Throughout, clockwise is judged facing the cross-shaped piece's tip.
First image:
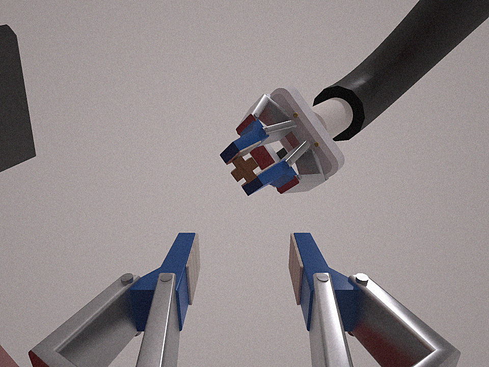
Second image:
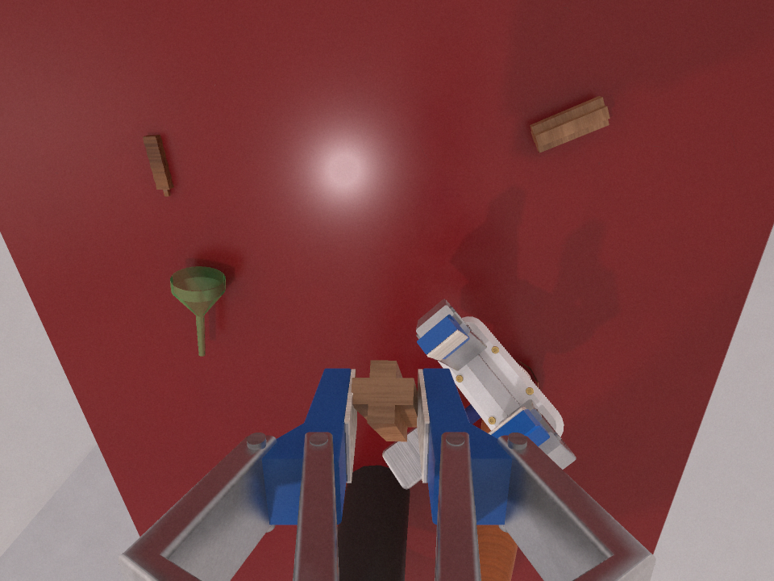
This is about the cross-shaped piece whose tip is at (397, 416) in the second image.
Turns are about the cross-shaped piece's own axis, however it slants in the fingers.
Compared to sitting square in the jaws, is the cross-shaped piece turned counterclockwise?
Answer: Yes
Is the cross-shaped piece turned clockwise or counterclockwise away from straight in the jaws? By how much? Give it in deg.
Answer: Counterclockwise, 2°
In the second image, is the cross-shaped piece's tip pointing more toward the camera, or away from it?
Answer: Away
